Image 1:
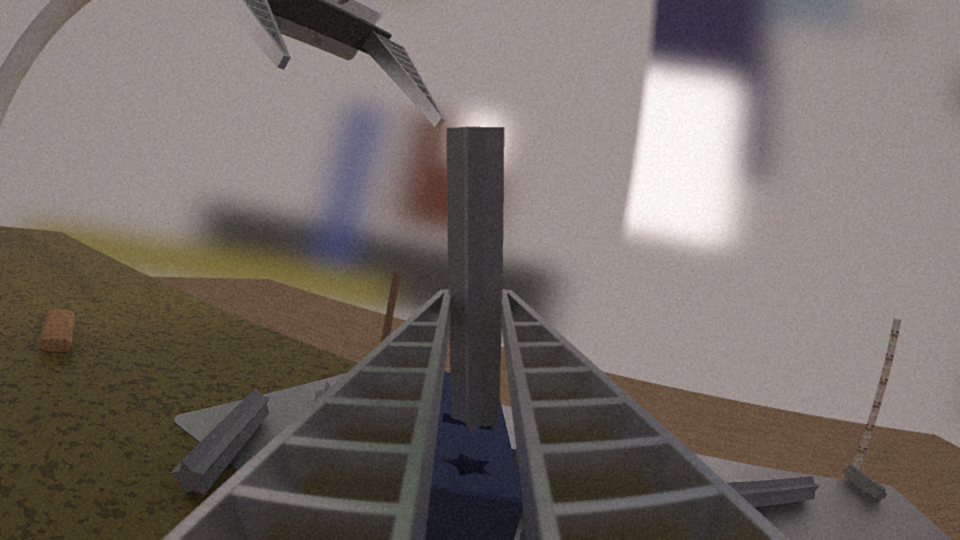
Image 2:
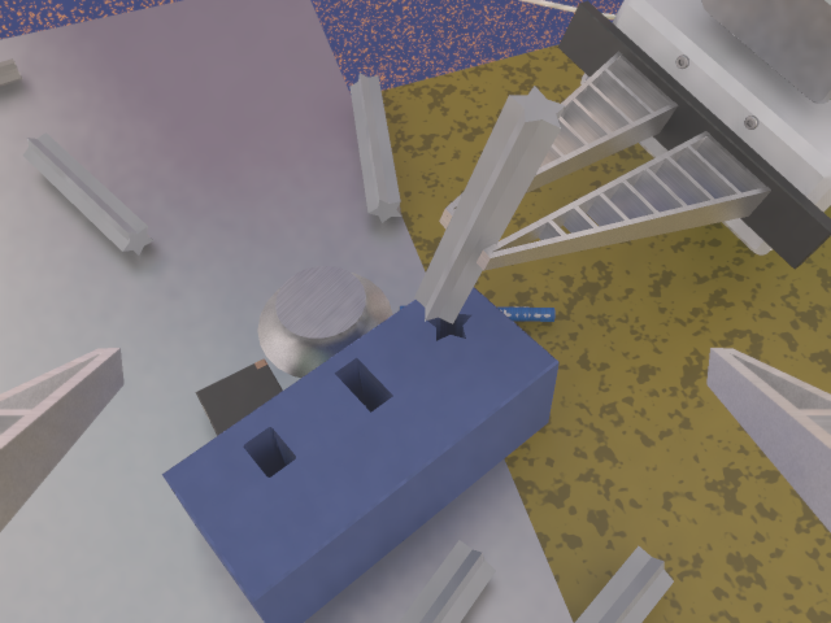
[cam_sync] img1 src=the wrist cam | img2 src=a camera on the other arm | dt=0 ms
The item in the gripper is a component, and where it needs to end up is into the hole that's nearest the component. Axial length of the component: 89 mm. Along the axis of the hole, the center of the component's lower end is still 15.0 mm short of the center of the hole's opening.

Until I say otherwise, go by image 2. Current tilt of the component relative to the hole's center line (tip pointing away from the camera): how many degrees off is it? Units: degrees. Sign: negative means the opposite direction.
0
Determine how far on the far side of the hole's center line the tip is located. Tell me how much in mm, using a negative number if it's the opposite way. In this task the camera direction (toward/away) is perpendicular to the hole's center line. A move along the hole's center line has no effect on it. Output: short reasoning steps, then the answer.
Image 2: tip at [437, 306], hole at [449, 323]
Image 1: tip at [477, 417], hole at [468, 465]
Let g be the gap along the axis, d the offset away from image 2's camera, and s the offset to the right in image 2
s ≈ -4.0 mm
In image 2 it looks 5.8 mm out along the axis: 0.58 g + 0.82 d + 0.01 s = 5.8
In image 1 it looks 15.8 mm out along the axis: 0.89 g - 0.25 d - 0.37 s = 15.8
Solving: g = 15.1 mm, d = -3.6 mm
Answer: -3.6
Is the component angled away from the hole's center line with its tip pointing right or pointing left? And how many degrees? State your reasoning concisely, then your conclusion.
Tip at [437, 306]
50 mm back along its center line: [487, 208]
If it were straight, that would be at [434, 204]
The difference has a component of 53.1 px right
At about 3.43 px/mm, that's 53.1 / 3.43 = 15.5 mm
Its top leans asin(15.5 / 50) = 18° that way, so its tip points left
Answer: Left, 18°
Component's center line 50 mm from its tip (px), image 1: [477, 269]
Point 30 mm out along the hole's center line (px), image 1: [488, 379]
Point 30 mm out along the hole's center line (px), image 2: [448, 270]
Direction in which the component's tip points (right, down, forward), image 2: [-0.27, 0.56, 0.78]
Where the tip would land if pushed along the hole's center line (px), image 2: [438, 331]
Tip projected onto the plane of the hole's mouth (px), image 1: [468, 457]
